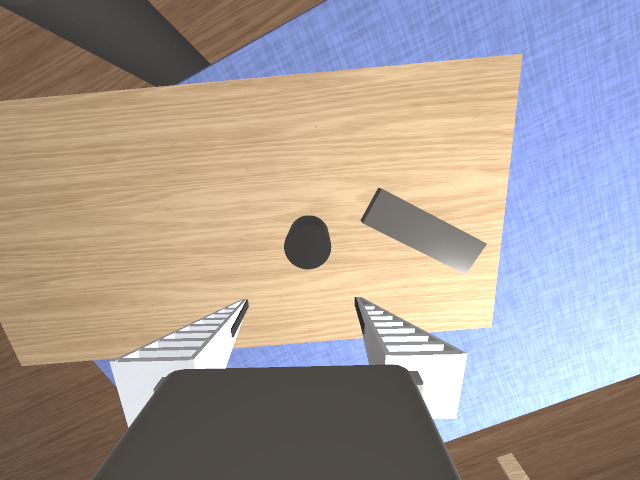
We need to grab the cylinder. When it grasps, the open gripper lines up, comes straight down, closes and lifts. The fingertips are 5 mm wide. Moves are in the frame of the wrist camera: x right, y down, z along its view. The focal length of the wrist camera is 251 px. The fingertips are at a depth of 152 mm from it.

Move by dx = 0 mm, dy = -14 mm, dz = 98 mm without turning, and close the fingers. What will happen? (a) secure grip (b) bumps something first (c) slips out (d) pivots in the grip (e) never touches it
c

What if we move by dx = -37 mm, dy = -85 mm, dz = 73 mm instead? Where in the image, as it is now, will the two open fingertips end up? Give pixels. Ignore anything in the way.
(230, 186) and (301, 185)

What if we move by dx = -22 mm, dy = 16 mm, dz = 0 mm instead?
(211, 328) and (317, 326)

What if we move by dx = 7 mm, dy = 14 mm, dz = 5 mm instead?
(261, 323) and (364, 321)

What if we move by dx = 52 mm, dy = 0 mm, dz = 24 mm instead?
(333, 294) and (424, 292)
